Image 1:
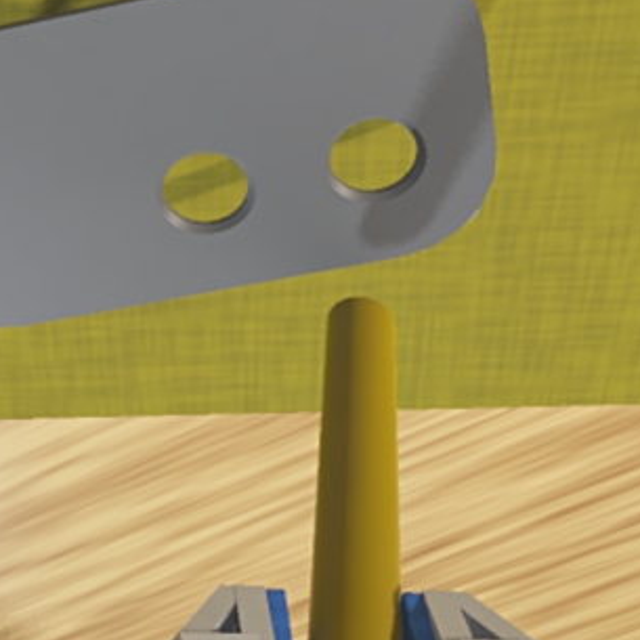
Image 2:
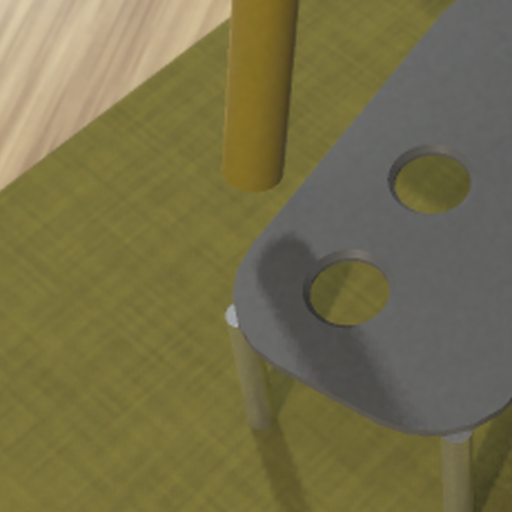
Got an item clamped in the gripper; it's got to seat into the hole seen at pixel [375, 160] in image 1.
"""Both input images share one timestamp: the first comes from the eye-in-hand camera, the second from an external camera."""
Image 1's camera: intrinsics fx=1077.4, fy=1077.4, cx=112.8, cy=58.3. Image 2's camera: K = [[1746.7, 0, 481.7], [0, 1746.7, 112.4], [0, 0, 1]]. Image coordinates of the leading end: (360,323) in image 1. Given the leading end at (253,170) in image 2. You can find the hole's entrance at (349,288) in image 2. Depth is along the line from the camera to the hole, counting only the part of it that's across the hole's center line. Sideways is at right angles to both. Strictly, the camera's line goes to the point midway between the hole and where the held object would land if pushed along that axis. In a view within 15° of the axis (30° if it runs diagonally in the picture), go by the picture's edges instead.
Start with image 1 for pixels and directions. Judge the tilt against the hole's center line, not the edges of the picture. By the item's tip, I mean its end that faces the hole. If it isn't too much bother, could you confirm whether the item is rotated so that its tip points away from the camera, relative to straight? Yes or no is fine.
Yes
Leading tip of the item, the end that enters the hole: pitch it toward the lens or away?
Toward the lens
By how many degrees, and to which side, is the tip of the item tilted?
11° to the right
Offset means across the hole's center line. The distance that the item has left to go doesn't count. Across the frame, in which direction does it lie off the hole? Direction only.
left
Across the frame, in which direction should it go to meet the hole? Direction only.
right
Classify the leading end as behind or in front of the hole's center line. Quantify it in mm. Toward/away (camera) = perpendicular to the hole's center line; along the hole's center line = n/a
21.9 mm behind
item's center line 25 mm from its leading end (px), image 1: (358,446)
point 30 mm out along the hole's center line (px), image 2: (337,175)
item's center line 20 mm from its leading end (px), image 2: (259,80)
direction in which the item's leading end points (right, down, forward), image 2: [-0.14, 0.73, 0.67]
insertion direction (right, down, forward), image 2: [0.00, 0.63, 0.78]
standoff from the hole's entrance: 8.2 mm
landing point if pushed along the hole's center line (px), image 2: (258,199)
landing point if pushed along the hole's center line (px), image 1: (350,289)
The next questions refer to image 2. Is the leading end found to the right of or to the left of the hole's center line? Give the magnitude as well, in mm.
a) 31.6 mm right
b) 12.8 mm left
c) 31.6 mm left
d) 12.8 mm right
b
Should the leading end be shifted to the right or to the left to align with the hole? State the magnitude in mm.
12.8 mm right
